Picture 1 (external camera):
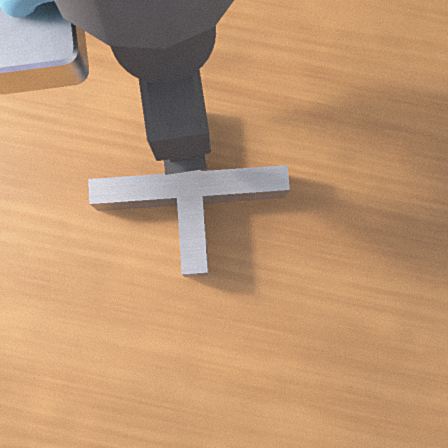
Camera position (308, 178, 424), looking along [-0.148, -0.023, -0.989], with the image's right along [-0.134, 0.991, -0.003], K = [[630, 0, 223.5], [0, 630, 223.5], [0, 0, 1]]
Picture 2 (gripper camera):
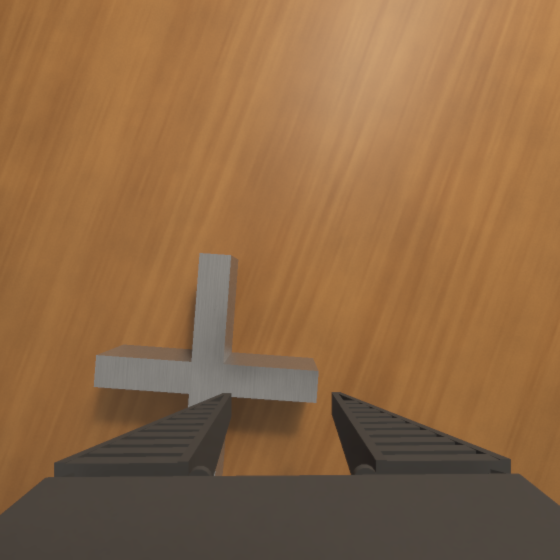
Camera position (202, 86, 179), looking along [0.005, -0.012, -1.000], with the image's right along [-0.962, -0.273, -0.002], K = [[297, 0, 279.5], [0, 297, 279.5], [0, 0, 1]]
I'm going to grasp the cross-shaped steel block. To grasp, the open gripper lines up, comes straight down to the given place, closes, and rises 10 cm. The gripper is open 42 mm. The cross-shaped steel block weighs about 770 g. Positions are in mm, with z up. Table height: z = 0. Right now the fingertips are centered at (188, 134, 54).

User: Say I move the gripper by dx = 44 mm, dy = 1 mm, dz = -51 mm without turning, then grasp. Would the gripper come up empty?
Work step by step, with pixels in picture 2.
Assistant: Open fingertips: (174, 350) and (245, 349)
Their height above the table: 3 mm
Way in: a finger hits the cross-shaped steel block at (244, 368).
Answer: Yes

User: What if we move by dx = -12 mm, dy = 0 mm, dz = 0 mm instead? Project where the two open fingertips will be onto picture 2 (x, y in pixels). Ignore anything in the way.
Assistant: (258, 412) and (358, 411)

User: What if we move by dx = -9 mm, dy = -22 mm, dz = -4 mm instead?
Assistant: (266, 355) and (362, 354)

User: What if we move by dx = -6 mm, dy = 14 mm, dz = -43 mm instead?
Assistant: (247, 401) and (322, 400)

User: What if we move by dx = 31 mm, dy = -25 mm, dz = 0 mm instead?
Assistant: (178, 326) and (277, 325)
